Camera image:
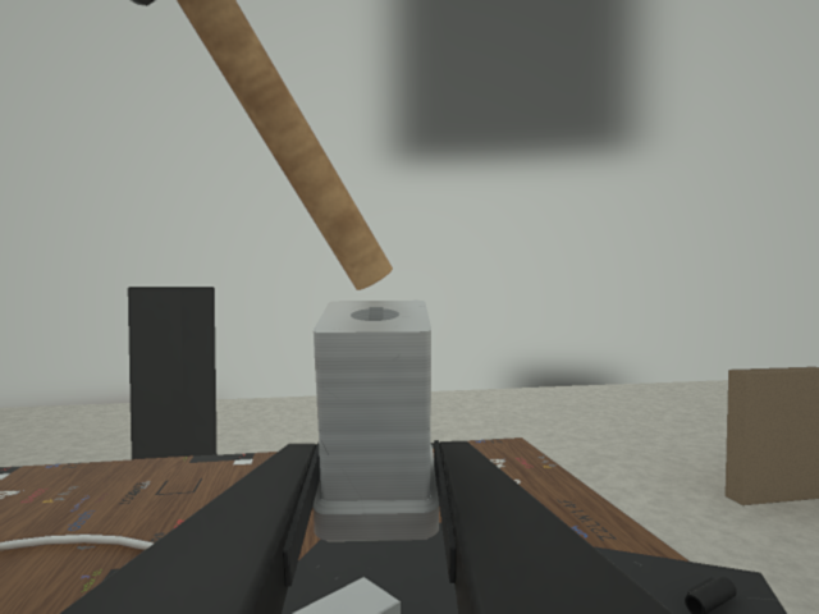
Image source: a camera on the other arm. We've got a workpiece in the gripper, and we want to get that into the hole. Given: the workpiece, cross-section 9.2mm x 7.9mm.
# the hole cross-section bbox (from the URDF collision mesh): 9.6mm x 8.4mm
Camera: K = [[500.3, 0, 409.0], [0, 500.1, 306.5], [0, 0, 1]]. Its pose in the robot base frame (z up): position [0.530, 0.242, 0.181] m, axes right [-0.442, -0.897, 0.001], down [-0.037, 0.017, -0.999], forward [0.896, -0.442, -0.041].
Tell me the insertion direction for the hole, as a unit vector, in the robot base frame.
[0.18, -0.09, -0.98]

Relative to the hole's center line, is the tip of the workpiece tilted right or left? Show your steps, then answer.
Tip at [374, 278]
30 mm back along its center line: [283, 127]
If it were straight, that would be at [370, 104]
The difference has a component of 87.9 px left
At about 6.01 px/mm, that's 87.9 / 6.01 = 14.6 mm
Its back end leans asin(14.6 / 30) = 29° that way, so its tip points right
Answer: right

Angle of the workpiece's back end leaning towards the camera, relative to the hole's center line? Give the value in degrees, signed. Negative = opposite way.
4

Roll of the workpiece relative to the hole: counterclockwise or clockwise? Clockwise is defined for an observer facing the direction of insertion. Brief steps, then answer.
Across its tip, its midline runs from [357, 290] to [391, 267]
Matched to the hole, that would run from [356, 288] to [392, 268]
So it's rolled about 22° counterclockwise
Answer: counterclockwise

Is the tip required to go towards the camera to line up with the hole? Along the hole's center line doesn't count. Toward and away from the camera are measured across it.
yes

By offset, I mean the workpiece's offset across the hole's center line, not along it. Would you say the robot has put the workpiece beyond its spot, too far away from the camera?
Yes

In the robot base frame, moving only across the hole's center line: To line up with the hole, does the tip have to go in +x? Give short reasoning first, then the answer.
Move right ≈ 0.0 mm, along [-0.38, -0.93, 0.02]
Move away from the camera ≈ -8.3 mm, along [0.91, -0.37, 0.20]
x: 0.0 × -0.38 + -8.3 × 0.91 = -7.6 mm
Answer: no

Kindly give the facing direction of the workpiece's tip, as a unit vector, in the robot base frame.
[0.02, -0.55, -0.83]

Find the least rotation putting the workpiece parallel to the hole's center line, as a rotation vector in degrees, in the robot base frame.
[28, -8, 6]
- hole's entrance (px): [375, 314]
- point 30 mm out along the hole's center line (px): [371, 128]
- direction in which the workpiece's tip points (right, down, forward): [0.49, 0.82, 0.30]
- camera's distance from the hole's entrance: 8.5 cm
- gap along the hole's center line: 4.7 mm
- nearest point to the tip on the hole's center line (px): [374, 287]
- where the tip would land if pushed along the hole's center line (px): [374, 303]
